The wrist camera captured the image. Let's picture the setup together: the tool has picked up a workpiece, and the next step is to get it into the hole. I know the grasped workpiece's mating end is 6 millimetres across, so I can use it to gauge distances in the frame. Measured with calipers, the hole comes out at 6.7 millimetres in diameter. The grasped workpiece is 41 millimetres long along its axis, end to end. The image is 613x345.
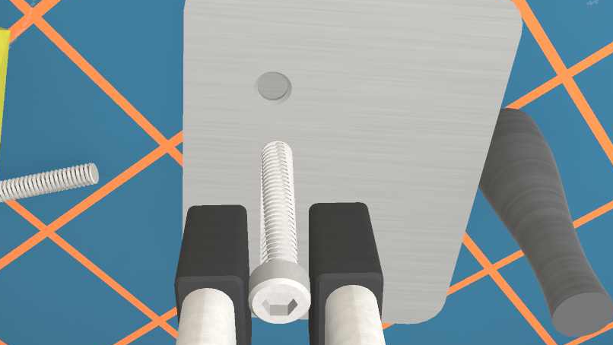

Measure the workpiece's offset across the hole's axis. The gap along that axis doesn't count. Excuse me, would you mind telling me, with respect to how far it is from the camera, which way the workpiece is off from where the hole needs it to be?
Too far from the camera
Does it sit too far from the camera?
Yes.
